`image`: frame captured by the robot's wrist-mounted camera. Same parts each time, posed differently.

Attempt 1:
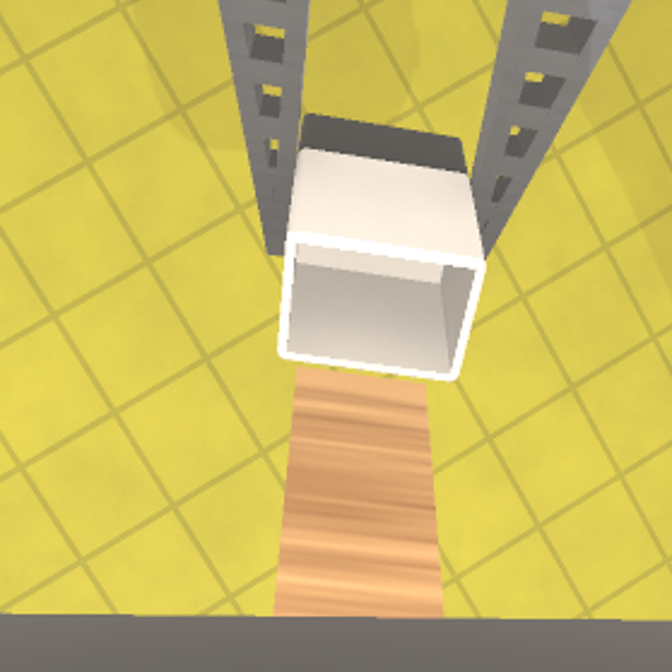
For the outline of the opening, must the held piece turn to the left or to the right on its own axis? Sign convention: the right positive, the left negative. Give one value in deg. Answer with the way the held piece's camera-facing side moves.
0

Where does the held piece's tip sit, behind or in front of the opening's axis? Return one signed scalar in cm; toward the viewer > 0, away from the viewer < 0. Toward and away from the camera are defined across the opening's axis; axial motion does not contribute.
-1.21

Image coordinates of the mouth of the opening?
(377, 312)

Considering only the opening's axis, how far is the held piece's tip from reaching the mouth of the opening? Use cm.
0.94 cm

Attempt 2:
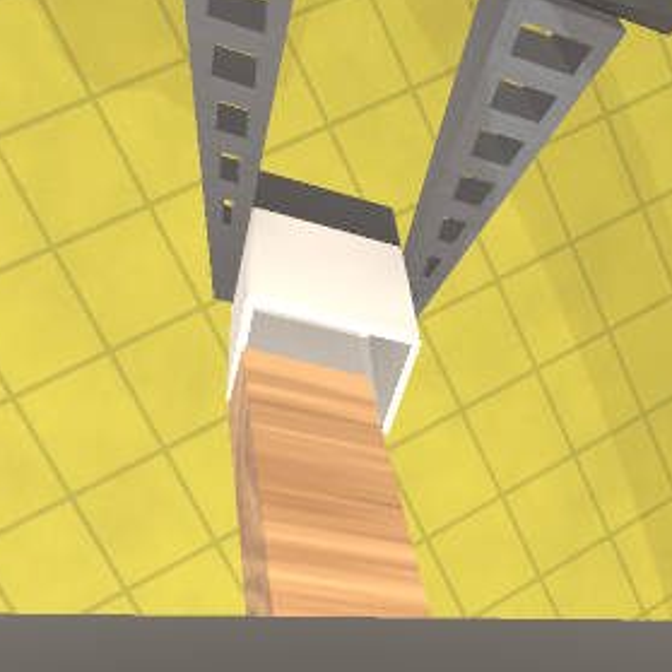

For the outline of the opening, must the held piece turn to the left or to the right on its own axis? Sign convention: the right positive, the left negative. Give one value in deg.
-3

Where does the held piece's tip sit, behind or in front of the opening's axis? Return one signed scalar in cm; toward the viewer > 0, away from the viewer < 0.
0.66

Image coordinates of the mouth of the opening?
(321, 372)

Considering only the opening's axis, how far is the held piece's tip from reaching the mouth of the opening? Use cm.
1.69 cm

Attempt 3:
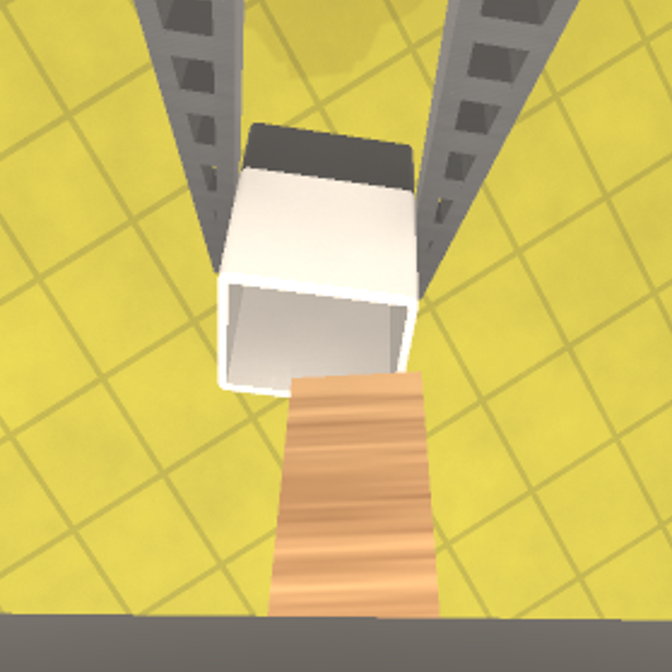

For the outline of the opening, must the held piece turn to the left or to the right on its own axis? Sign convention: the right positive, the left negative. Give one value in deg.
11

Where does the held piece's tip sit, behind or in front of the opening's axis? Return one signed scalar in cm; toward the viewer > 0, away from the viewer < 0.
-0.67

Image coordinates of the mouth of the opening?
(313, 347)

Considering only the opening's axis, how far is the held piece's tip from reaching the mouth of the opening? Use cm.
0.61 cm

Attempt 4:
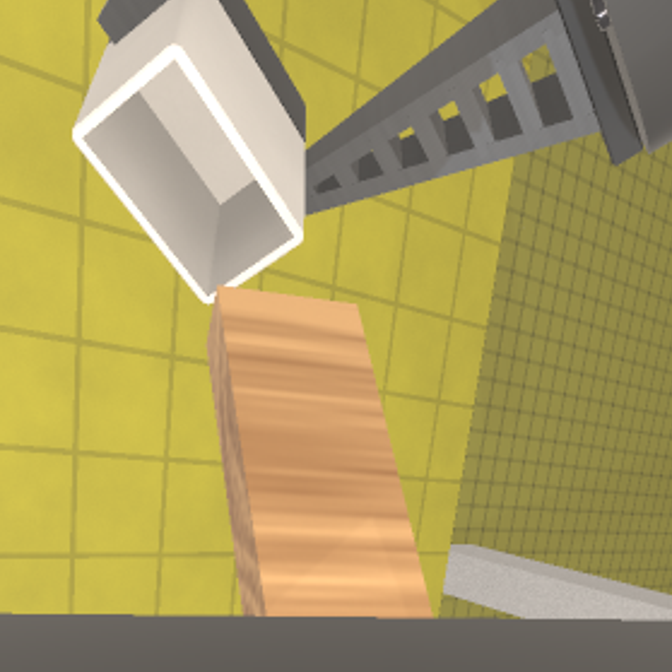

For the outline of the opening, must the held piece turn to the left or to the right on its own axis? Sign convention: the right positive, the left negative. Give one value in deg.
42

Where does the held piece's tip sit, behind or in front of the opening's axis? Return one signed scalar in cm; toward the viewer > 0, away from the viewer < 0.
-0.88

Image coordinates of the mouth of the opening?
(192, 189)

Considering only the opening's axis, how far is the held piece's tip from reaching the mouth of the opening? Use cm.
2.05 cm

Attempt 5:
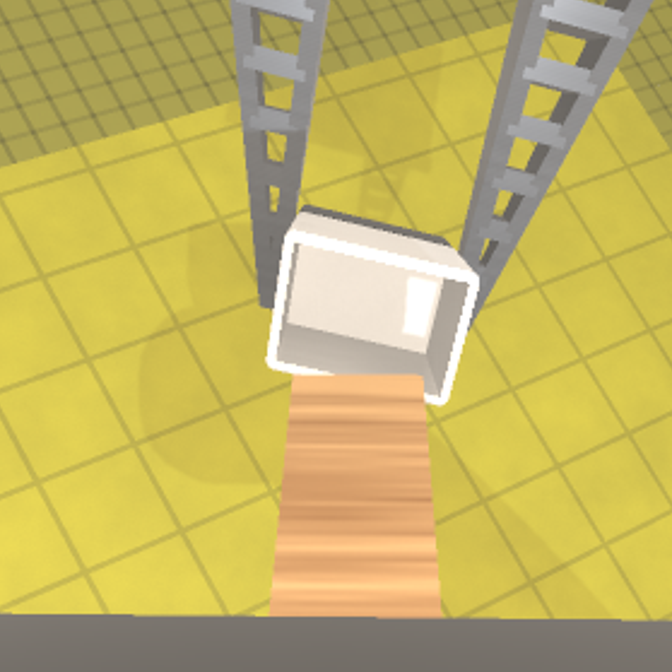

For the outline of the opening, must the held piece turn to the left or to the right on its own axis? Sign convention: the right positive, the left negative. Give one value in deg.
12

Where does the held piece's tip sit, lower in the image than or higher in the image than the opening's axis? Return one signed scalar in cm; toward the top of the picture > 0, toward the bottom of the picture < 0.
-1.29

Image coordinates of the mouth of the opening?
(370, 322)

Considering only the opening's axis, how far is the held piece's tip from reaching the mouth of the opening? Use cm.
Unclear from nearly end-on: about 0.00 to 0.80 cm. A look from the side would help.

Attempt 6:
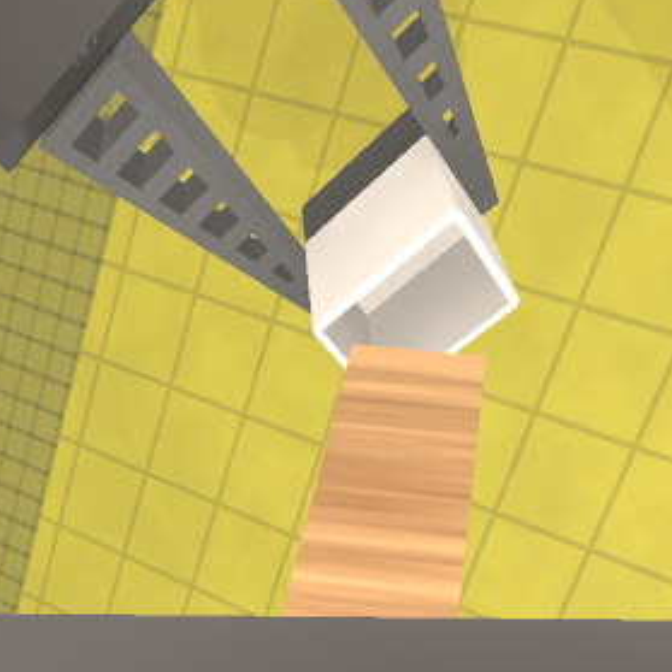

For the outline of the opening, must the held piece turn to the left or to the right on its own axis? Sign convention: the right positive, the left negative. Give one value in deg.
-39

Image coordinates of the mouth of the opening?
(415, 316)

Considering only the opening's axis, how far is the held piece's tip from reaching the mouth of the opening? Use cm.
2.24 cm
